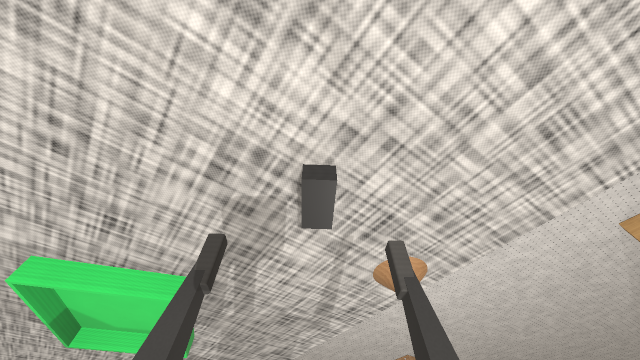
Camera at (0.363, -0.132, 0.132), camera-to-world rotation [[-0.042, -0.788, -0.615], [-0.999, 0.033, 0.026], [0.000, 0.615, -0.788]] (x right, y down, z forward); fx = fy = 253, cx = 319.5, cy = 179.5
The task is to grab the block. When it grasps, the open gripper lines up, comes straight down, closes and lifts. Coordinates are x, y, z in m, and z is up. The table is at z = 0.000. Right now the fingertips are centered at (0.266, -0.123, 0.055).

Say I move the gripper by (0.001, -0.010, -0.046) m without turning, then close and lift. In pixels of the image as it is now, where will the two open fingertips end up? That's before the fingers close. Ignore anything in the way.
(264, 176) and (386, 182)

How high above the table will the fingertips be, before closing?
0.009 m

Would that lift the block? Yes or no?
Yes

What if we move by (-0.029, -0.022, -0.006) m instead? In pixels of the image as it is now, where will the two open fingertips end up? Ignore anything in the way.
(283, 263) and (417, 268)

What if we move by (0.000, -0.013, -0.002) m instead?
(255, 233) and (411, 240)
